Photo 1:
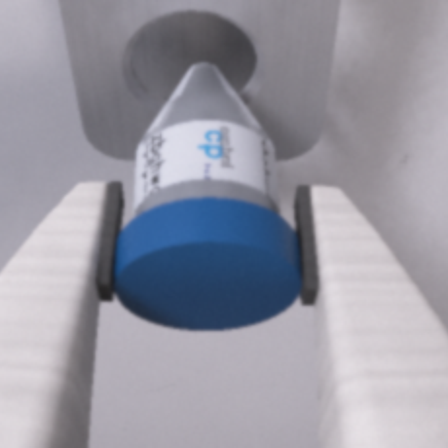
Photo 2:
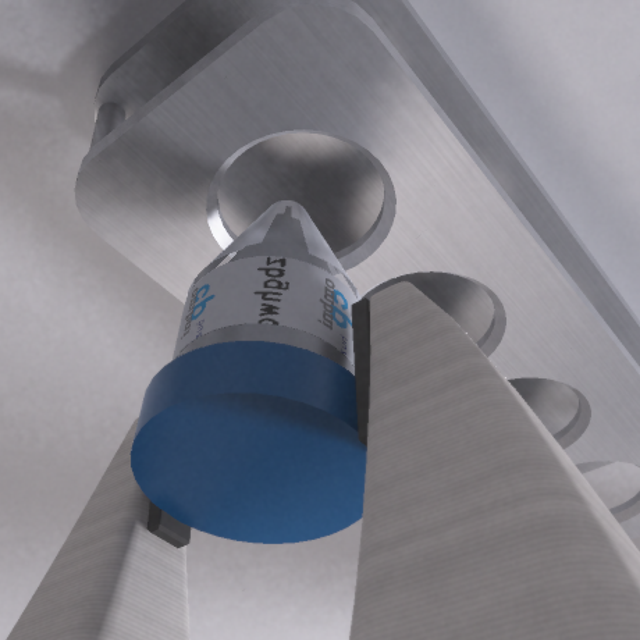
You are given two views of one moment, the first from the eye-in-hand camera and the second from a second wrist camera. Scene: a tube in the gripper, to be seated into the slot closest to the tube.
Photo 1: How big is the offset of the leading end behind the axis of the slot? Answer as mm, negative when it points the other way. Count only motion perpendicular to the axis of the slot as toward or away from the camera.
+0.7
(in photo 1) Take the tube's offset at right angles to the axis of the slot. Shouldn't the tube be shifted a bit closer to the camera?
Yes
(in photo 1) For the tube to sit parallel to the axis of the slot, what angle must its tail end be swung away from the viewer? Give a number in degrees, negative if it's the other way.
-4
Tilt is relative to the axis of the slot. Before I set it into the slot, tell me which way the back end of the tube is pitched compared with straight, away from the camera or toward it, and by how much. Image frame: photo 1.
Away from the camera by 4°
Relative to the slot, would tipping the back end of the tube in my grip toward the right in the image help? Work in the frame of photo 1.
No
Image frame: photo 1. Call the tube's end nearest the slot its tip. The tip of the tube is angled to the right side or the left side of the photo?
It is angled to the left side.
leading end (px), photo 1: x=203, y=73
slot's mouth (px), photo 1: x=193, y=69
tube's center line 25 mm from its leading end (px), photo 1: x=205, y=162
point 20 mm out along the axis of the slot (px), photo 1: x=190, y=132
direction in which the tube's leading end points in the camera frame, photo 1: [-0.01, -0.84, 0.54]
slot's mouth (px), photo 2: x=300, y=211
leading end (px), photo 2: x=287, y=216
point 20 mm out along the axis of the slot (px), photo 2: x=301, y=297
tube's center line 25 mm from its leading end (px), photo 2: x=274, y=321
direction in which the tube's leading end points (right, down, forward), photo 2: [0.10, -0.76, 0.64]
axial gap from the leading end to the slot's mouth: 0.4 mm
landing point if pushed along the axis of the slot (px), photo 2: x=287, y=215
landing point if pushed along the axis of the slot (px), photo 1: x=203, y=72
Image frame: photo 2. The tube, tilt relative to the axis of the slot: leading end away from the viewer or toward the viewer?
away
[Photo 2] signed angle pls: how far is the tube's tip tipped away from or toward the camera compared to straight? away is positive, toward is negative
+2°
